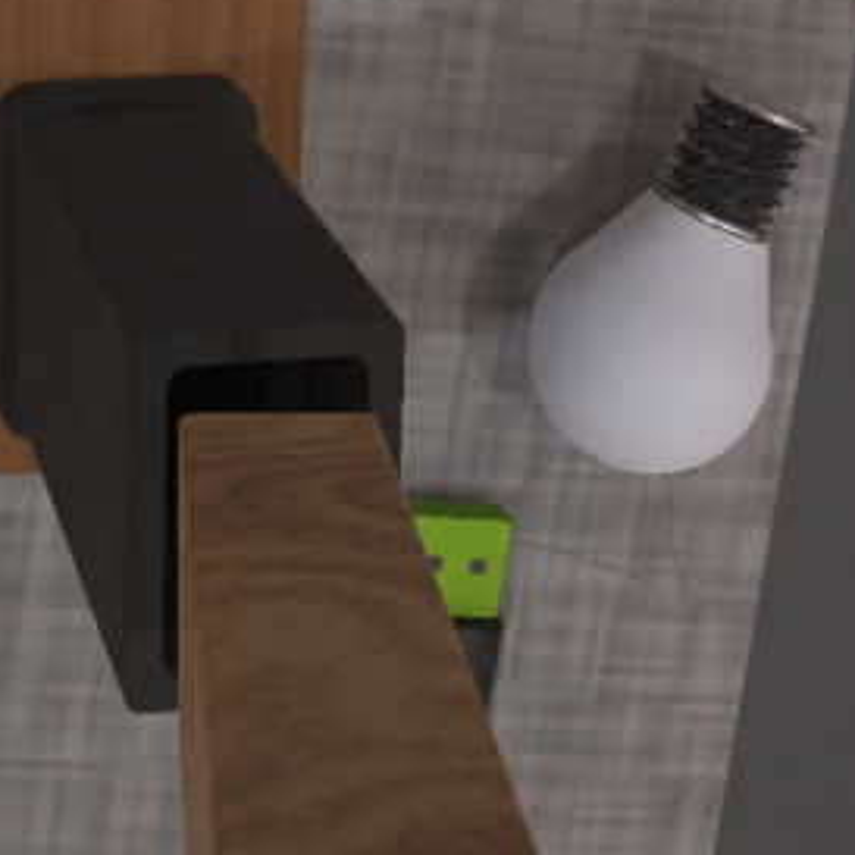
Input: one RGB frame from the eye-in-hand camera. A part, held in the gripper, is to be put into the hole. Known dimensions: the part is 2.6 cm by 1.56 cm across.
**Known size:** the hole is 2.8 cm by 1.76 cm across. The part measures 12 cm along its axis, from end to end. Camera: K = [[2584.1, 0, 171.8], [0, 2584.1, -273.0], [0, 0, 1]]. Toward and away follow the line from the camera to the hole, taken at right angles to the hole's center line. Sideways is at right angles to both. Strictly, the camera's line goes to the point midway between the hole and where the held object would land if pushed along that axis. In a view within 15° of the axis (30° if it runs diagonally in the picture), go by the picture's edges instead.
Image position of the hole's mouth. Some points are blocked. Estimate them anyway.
(265, 517)
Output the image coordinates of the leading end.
(278, 577)
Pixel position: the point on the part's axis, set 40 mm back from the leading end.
(317, 786)
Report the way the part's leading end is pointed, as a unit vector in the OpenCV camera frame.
[-0.02, 0.00, 1.00]
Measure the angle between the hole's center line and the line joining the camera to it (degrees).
29 degrees
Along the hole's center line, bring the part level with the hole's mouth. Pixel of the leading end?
(230, 486)
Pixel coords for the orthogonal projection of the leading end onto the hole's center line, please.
(316, 610)
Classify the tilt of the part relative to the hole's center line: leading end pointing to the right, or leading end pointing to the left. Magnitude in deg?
right, 6 degrees
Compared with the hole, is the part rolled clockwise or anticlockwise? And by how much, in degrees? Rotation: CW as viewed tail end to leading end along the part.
0 degrees
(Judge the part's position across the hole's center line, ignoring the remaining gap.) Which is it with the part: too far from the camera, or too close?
Too close to the camera, 4.1 mm.
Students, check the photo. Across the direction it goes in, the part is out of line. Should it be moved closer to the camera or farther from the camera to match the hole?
Farther
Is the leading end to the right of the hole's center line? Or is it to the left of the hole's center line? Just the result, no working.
left
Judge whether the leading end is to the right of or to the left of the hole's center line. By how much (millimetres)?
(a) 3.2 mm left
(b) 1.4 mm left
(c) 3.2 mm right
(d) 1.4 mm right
b
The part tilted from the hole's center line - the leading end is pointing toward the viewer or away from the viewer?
away
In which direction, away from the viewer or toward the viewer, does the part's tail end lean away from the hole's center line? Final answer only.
toward
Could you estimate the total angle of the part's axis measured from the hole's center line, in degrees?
14 degrees
